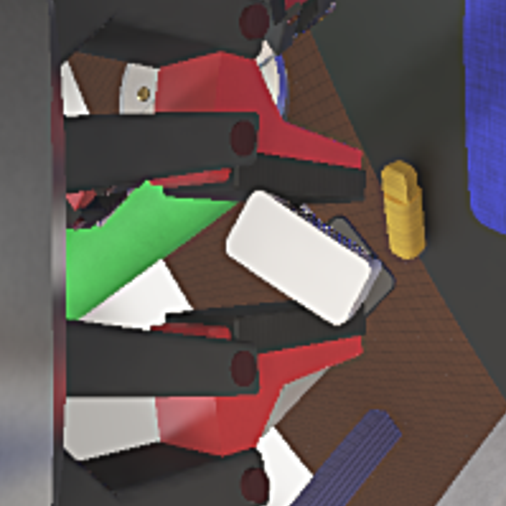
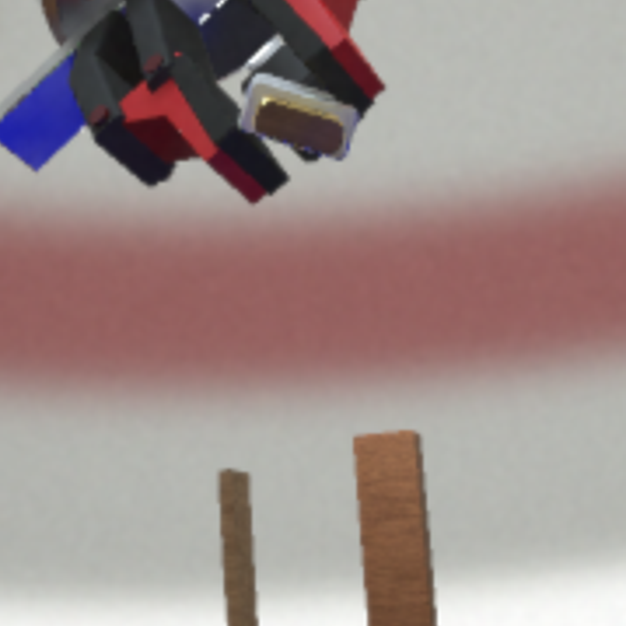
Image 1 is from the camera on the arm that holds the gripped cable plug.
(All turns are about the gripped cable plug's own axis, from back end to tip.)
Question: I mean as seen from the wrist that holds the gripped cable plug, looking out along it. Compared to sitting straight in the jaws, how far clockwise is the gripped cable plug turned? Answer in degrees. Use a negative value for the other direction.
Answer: +31
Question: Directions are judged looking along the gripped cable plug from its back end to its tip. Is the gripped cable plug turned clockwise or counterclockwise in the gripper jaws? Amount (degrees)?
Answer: 31 degrees clockwise
